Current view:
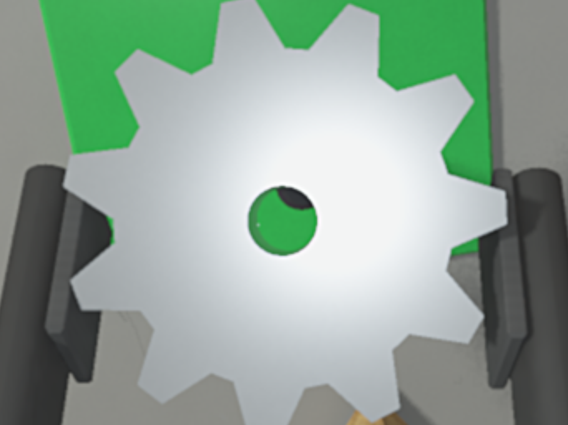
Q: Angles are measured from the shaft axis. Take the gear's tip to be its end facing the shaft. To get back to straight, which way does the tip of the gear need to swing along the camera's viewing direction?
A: Toward the camera
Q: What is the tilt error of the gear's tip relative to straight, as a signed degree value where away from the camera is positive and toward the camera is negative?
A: +21°
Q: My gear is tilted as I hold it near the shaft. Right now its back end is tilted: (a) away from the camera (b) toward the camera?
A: b
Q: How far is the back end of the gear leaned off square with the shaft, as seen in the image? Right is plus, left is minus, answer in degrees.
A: -2°
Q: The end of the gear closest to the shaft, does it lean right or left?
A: It leans right.
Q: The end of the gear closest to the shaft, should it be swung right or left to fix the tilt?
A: It should be swung left.
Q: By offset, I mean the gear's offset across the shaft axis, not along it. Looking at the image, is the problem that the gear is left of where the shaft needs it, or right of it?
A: It's left of it.
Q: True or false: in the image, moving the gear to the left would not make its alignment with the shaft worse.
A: False
